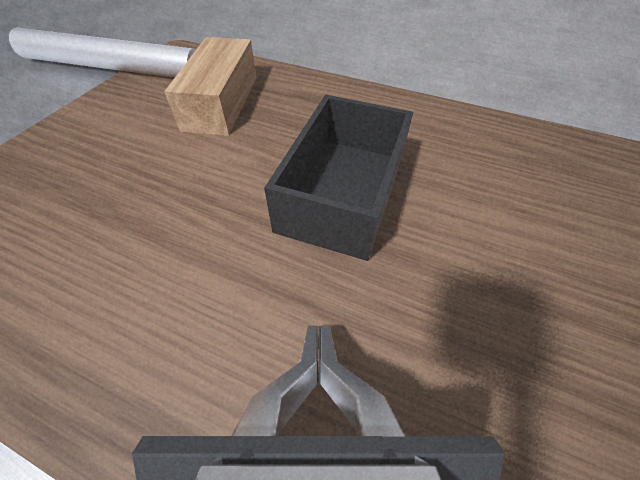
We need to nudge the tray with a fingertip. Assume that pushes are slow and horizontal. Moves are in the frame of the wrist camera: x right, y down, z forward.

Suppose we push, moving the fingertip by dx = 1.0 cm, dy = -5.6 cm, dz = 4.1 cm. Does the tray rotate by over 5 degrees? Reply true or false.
false

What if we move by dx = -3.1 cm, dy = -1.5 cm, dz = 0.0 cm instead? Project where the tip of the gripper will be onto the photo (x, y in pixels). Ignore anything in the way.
[252, 303]
